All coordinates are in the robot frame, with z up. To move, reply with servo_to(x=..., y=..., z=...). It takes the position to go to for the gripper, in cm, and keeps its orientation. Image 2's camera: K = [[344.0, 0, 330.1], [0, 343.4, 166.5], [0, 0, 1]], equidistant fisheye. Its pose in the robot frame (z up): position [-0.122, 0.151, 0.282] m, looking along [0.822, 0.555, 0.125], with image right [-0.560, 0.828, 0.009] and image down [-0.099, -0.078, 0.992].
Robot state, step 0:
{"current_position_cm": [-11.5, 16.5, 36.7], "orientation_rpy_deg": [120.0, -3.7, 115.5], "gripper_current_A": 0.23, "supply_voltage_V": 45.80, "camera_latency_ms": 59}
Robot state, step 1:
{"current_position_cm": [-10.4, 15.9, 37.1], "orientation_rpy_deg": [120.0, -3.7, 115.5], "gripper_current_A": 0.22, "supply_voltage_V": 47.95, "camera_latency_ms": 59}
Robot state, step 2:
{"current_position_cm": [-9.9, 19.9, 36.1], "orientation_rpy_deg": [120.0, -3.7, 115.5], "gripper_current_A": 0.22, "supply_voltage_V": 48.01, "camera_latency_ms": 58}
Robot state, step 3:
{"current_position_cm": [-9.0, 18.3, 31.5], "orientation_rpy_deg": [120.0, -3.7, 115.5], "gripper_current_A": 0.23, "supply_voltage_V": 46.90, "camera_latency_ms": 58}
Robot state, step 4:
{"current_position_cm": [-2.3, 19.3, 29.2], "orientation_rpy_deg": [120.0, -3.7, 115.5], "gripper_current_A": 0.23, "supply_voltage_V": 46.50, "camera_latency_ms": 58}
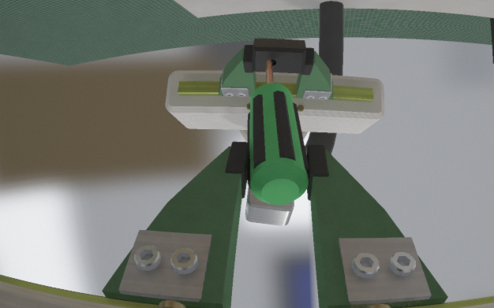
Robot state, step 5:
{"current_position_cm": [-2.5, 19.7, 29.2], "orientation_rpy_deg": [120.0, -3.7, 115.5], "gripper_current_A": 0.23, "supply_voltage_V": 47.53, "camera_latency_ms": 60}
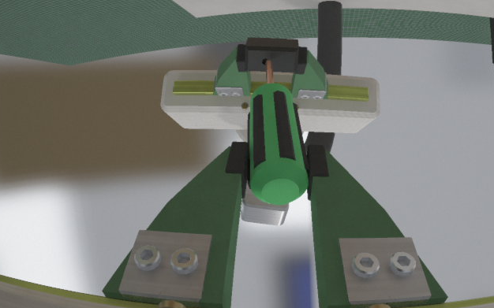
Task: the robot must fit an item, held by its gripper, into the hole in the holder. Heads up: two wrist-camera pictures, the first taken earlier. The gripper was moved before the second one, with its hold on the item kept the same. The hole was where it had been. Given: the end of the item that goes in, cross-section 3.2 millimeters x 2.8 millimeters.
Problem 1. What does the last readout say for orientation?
[120.0, -3.7, 115.5]
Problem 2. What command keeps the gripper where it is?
servo_to(x=-2.5, y=19.7, z=29.2)
